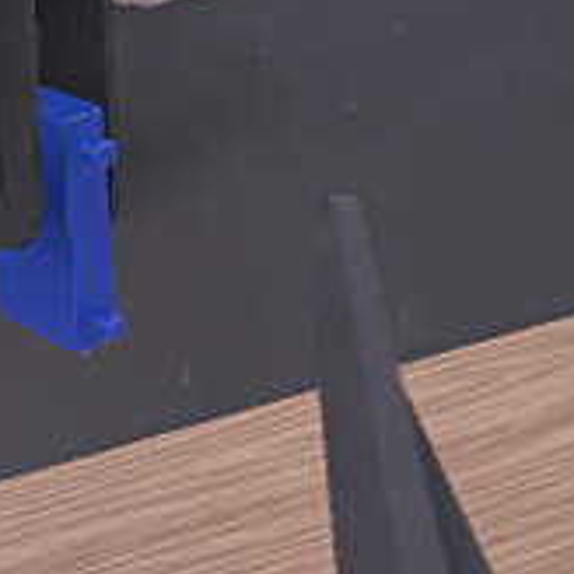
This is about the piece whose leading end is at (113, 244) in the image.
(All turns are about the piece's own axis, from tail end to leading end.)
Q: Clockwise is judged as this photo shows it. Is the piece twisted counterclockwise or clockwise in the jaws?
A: counterclockwise
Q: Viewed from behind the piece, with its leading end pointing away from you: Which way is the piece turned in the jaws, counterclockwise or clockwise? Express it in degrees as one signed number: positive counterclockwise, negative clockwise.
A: -17
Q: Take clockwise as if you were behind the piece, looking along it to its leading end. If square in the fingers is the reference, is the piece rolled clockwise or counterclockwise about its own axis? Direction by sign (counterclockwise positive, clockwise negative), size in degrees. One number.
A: -17
